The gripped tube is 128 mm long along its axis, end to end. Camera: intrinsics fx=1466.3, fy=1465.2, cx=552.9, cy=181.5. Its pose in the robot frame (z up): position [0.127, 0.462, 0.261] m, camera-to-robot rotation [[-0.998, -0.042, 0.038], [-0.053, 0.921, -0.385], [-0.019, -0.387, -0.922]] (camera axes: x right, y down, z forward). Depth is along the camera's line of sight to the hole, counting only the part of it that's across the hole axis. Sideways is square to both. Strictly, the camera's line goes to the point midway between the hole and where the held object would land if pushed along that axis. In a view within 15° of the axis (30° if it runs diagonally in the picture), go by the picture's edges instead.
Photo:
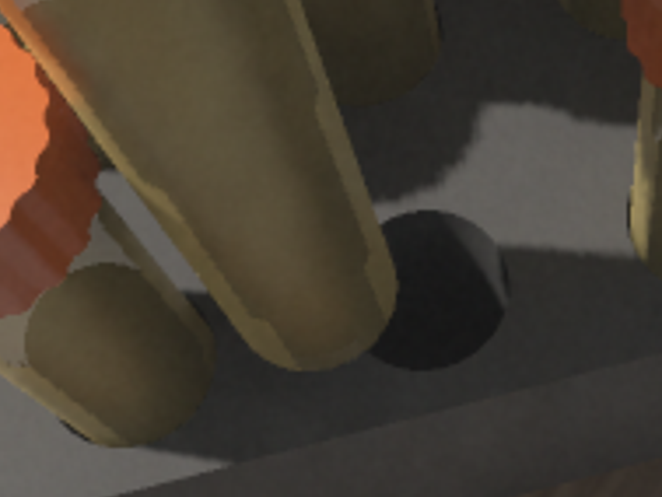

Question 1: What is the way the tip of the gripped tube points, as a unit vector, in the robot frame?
[0.00, 0.00, -1.00]
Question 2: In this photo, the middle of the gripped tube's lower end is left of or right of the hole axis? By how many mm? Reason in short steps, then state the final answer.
Tip at (315, 292), hole at (424, 288)
Gap along the axis ≈ 6.1 mm
Pushed straight in, it lands at (323, 307)
Its miss has a component of 101.1 px left
Scale that way ≈ 7.67 px/mm
Offset = 101.1 / 7.67 = 13.2 mm
Answer: Left, 13.2 mm
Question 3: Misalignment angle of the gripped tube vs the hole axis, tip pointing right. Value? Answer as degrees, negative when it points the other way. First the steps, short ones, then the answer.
Tip at (315, 292)
50 mm back along its center line: (227, 128)
If it were straight, that would be at (227, 128)
The difference has a component of 0.0 px right
At about 10.57 px/mm, that's 0.0 / 10.57 = 0.0 mm
Its top leans asin(0.0 / 50) = 0° that way
Answer: 0
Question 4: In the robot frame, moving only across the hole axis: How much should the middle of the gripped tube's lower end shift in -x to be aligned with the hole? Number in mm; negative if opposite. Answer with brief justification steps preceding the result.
Move right ≈ 13.2 mm, along [-0.89, -0.46, 0.00]
Move away from the camera ≈ -3.1 mm, along [0.46, -0.89, 0.00]
x: 13.2 × -0.89 + -3.1 × 0.46 = -13.2 mm
Answer: 13.2
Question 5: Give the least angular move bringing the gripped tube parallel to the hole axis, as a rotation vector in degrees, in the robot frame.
[0, 0, 0]
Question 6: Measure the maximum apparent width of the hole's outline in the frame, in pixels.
170 px
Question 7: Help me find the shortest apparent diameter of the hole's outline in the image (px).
159 px
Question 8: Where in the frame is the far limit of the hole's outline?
(393, 216)
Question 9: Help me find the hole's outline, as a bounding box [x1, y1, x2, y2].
[340, 210, 508, 370]
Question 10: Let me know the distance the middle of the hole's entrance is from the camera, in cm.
19.5 cm
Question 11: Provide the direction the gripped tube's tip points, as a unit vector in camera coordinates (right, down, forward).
[0.02, 0.39, 0.92]
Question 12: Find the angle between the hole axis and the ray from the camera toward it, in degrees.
20°
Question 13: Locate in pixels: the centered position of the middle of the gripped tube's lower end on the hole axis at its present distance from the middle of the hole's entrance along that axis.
(420, 273)
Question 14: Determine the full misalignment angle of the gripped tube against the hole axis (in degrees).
0°
